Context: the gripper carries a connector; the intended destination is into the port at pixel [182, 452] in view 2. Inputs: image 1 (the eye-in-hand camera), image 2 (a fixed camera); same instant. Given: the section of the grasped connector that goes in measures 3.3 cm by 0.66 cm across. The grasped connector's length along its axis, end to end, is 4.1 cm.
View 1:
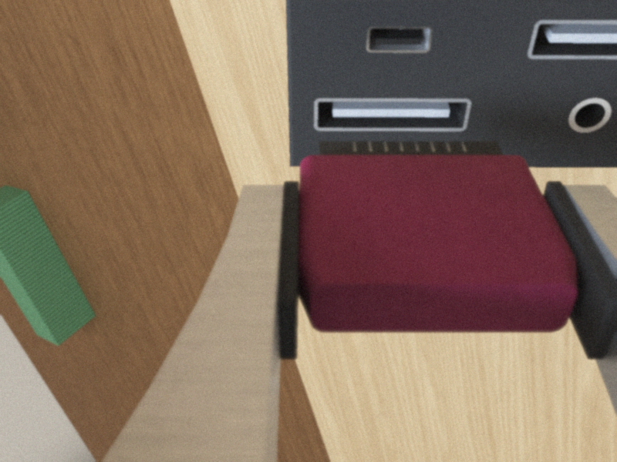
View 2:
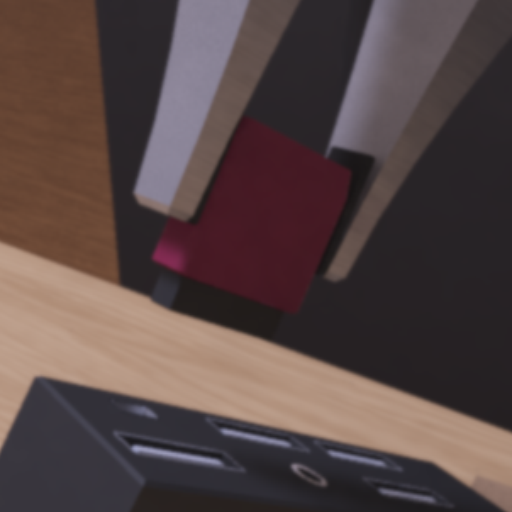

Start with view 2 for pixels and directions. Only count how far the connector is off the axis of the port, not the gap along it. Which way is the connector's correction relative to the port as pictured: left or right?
Right
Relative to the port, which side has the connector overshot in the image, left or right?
Left
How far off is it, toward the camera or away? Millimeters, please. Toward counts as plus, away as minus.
-5.6 mm
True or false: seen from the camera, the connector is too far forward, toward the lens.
False
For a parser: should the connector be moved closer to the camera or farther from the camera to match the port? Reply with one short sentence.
It should be moved closer to the camera.
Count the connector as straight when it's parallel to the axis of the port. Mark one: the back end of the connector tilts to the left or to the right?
left
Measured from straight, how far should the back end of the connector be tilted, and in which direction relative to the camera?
4°, toward the camera
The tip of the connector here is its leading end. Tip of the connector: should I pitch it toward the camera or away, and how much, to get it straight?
Away, 4°
